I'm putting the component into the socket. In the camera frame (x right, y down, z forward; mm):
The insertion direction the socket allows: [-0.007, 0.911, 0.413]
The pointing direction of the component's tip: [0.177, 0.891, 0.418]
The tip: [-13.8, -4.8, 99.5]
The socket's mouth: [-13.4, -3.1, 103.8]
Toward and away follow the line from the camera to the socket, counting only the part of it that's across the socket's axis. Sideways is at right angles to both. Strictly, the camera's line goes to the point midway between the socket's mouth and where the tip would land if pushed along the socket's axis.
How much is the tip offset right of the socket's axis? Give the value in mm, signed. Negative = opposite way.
-1
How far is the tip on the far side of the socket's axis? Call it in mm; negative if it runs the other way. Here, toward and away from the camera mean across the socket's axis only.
-3
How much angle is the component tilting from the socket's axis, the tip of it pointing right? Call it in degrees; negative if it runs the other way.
11
